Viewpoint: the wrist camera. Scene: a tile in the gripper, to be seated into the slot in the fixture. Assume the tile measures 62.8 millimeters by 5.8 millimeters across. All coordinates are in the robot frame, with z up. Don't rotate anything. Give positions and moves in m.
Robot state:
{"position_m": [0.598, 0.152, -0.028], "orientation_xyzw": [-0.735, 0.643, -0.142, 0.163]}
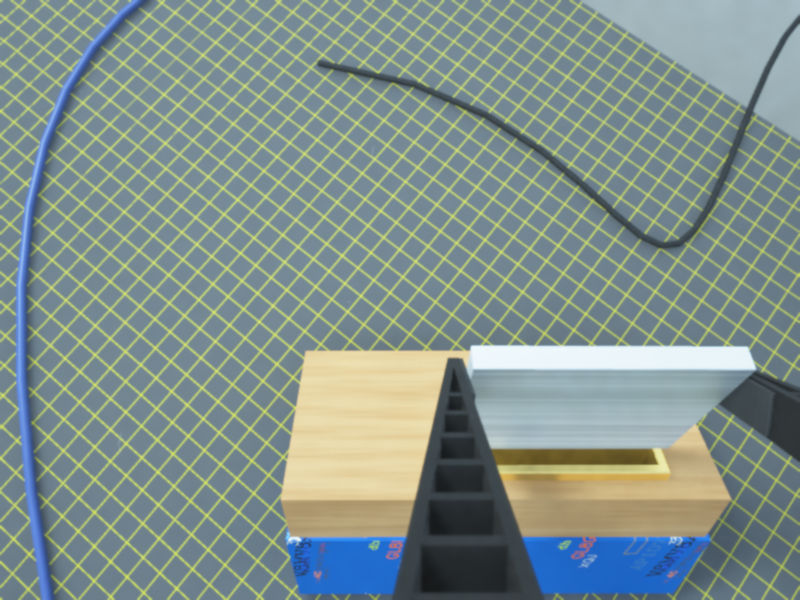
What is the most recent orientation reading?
[-0.735, 0.643, -0.142, 0.163]
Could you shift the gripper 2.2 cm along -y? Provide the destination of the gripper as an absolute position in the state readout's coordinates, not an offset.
[0.598, 0.130, -0.028]
